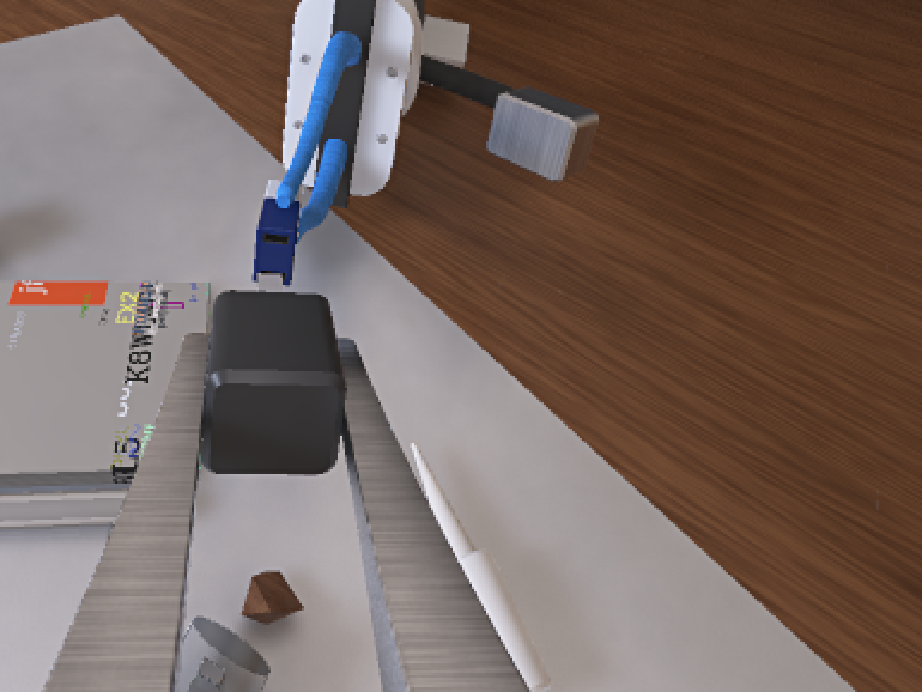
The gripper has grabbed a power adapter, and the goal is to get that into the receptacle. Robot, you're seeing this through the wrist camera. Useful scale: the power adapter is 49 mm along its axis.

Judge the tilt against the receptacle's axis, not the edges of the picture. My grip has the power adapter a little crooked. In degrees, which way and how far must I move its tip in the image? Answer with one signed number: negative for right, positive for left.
-7°

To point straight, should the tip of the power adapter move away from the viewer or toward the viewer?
toward

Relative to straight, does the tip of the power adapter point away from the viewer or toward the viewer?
away

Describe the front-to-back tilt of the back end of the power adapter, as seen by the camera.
Leaning toward the camera
